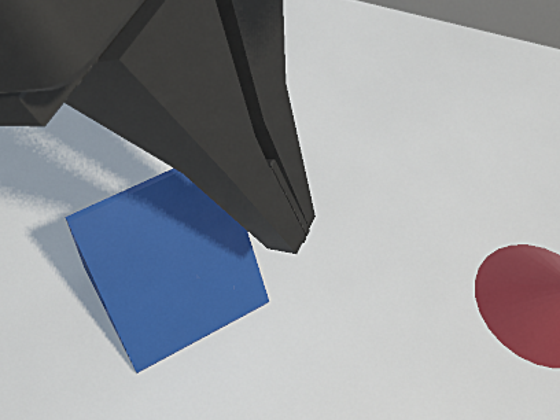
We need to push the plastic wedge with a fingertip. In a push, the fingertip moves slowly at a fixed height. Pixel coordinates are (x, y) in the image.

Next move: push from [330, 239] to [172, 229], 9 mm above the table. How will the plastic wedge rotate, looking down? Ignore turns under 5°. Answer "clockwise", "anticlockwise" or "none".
anticlockwise

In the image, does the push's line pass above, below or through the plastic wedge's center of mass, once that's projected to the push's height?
Above it

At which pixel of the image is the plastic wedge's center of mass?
[167, 256]

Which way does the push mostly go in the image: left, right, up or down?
left
